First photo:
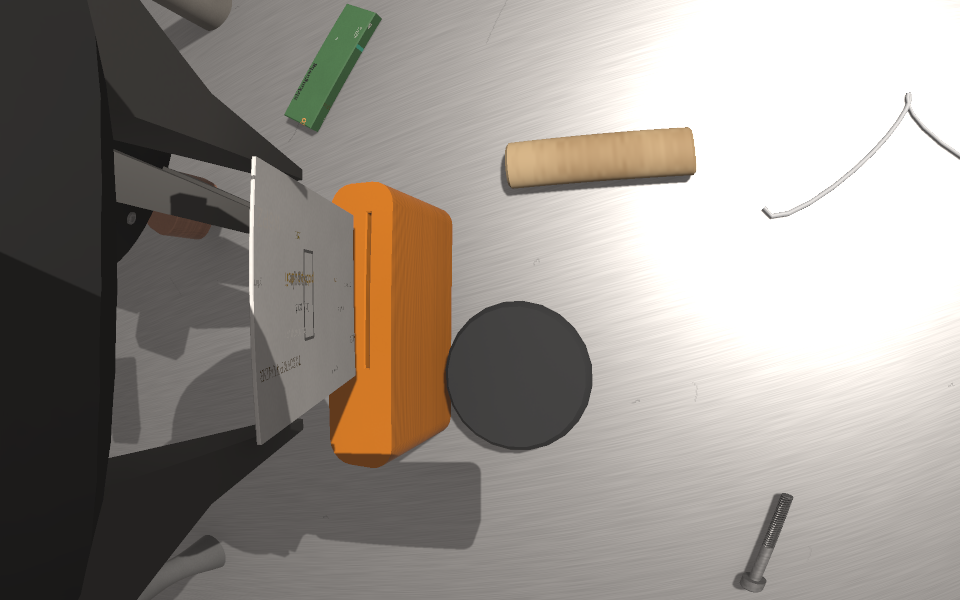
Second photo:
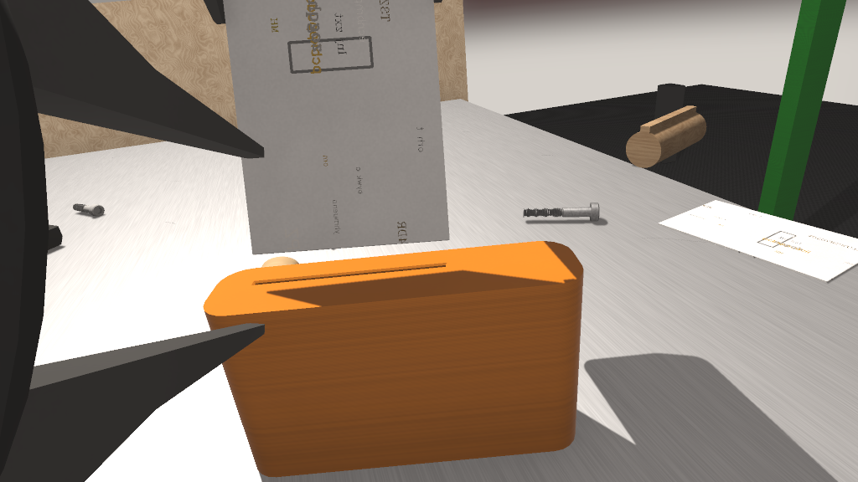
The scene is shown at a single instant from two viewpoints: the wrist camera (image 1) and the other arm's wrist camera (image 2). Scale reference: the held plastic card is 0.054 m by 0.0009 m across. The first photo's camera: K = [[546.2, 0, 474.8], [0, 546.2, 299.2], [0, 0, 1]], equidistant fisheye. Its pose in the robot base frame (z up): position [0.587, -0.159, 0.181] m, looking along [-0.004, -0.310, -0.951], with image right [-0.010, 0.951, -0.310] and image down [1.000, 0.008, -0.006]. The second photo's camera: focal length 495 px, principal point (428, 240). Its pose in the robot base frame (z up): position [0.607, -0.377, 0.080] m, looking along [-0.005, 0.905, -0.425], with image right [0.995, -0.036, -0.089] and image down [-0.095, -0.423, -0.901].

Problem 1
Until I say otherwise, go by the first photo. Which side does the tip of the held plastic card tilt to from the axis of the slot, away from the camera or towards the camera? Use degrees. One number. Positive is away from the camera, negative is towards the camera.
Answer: 18
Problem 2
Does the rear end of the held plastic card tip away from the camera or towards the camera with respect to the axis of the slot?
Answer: towards
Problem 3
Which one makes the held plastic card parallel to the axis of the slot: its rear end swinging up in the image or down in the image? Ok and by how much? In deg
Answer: 1° up
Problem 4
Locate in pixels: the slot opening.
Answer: (367, 290)
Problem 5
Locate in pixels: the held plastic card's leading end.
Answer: (352, 295)
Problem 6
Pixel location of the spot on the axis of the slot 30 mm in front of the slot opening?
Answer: (318, 288)
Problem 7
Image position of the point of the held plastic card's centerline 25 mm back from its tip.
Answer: (333, 296)
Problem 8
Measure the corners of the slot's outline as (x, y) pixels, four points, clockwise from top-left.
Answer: (366, 215), (370, 215), (368, 365), (365, 365)
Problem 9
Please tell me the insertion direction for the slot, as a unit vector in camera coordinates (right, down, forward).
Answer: [0.31, 0.01, 0.95]
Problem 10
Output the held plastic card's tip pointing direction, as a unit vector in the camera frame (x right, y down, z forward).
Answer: [0.00, -0.02, 1.00]
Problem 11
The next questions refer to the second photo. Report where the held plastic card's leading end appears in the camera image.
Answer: (351, 247)
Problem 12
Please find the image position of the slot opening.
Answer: (349, 273)
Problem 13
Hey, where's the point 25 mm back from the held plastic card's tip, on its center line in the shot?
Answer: (343, 155)
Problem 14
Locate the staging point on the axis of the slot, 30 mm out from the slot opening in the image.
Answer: (331, 172)
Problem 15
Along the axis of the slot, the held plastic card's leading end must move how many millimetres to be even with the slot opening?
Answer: 8.6 mm
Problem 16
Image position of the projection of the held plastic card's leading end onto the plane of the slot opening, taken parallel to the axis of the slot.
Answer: (356, 274)
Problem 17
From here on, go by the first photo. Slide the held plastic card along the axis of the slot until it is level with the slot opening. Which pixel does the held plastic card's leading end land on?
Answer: (364, 295)
